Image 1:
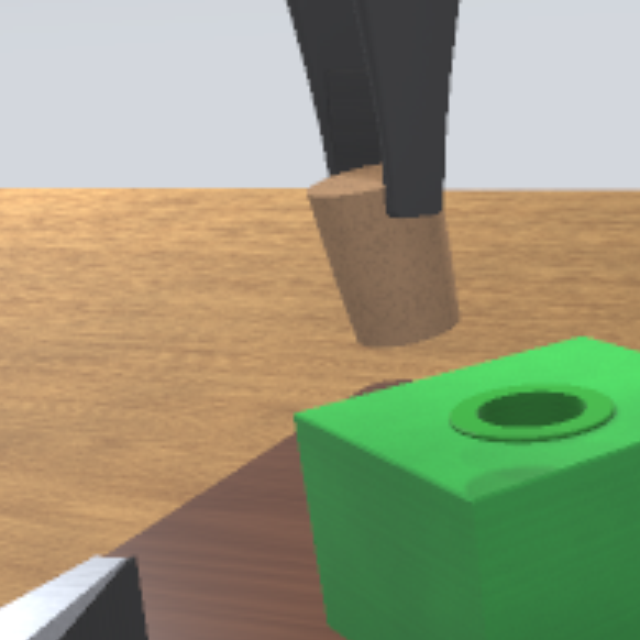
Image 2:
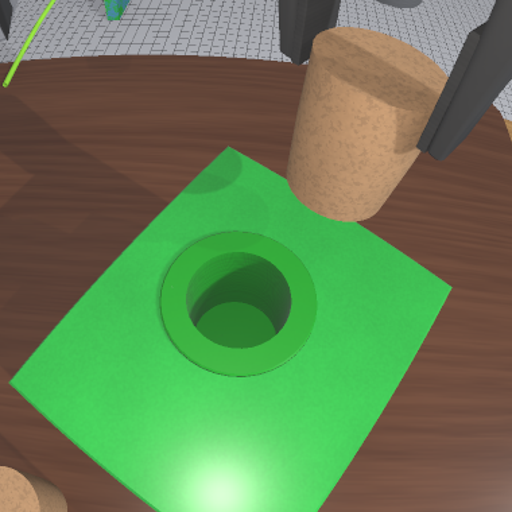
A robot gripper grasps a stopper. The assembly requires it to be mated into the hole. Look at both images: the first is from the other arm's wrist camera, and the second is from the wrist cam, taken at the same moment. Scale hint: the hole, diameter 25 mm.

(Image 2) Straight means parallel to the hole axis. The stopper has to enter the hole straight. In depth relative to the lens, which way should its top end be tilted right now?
Toward the lens

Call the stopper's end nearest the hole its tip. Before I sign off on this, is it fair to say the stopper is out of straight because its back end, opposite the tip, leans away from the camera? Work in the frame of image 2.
Yes

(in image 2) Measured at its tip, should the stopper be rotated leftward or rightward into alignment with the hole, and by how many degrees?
Rightward, 4°

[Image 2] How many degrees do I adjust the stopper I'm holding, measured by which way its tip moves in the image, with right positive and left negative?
4°

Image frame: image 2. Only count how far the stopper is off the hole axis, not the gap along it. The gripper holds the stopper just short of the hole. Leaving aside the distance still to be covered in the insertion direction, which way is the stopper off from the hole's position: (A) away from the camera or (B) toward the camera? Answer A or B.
A

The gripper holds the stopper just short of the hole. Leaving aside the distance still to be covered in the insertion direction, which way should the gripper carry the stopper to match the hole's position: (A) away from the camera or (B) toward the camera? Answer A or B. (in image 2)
B

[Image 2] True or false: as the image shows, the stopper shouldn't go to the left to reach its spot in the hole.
False

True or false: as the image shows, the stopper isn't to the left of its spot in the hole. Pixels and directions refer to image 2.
True
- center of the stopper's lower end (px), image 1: (408, 328)
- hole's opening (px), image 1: (531, 408)
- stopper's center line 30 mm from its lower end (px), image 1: (372, 182)
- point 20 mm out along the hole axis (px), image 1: (525, 321)
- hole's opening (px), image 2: (238, 298)
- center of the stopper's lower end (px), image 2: (335, 182)
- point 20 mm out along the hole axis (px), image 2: (242, 256)
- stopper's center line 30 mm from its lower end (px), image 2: (384, 68)
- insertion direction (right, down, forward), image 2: [-0.04, 0.36, 0.93]
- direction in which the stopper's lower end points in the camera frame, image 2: [-0.14, 0.44, 0.89]
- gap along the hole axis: 23 mm
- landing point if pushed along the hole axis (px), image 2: (316, 236)
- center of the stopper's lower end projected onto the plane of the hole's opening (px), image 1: (420, 432)

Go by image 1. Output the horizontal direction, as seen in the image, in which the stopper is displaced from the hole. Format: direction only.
left

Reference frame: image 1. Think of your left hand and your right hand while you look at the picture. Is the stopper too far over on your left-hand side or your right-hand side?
It's too far over on the left-hand side.
